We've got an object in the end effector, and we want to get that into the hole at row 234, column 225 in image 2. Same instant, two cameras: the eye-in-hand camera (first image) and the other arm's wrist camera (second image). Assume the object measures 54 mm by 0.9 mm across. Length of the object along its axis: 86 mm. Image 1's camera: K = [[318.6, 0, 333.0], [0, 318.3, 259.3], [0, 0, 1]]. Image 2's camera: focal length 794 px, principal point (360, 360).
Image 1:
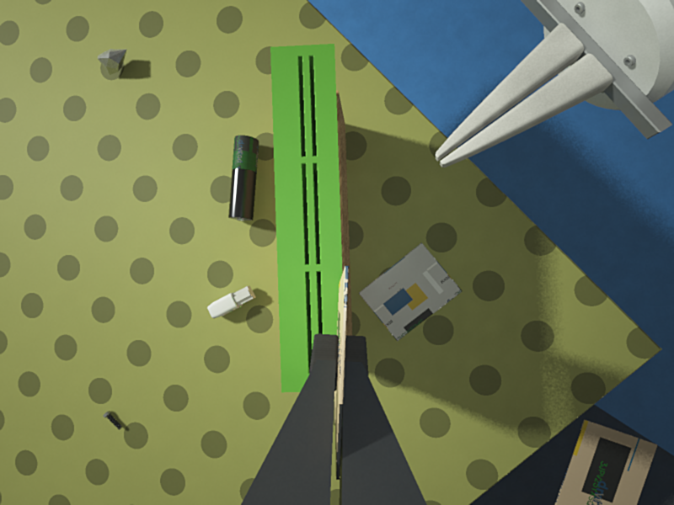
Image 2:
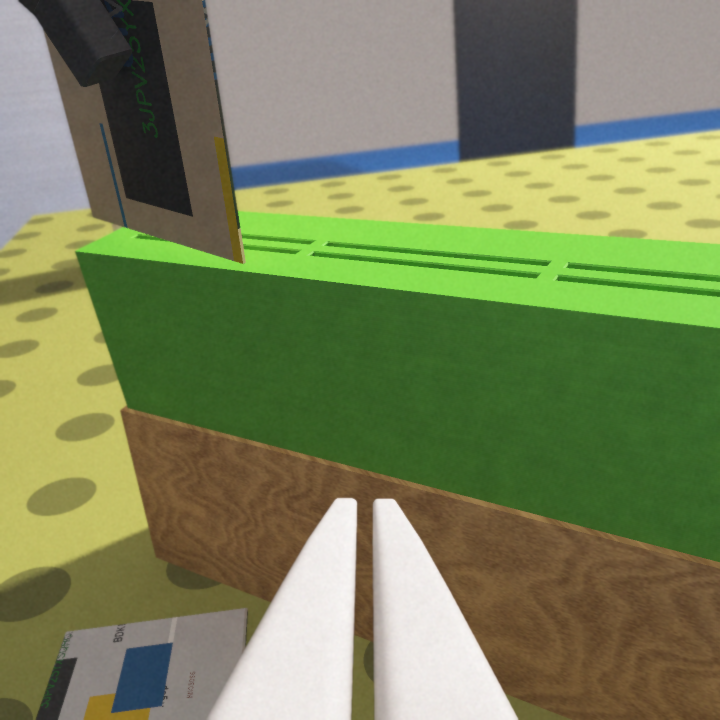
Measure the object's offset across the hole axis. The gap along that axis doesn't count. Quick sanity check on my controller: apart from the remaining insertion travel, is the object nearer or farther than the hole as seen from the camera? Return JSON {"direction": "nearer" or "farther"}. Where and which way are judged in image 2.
{"direction": "nearer"}
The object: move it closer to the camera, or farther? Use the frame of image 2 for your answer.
Farther
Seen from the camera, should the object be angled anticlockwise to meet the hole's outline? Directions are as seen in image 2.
Yes
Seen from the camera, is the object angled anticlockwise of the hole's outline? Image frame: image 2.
No
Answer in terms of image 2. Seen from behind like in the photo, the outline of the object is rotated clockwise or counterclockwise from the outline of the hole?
clockwise
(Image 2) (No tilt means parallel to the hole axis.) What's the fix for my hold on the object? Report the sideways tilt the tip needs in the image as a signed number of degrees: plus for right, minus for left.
3°
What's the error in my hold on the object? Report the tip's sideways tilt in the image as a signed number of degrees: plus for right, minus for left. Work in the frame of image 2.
-3°
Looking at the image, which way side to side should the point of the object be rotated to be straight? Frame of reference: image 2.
Right
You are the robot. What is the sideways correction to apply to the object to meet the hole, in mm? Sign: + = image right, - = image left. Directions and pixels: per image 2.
+15 mm
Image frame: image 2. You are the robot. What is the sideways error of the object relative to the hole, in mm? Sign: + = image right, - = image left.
-15 mm
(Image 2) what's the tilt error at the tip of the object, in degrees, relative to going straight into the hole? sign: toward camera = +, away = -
-6°
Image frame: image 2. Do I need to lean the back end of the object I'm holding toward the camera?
No.
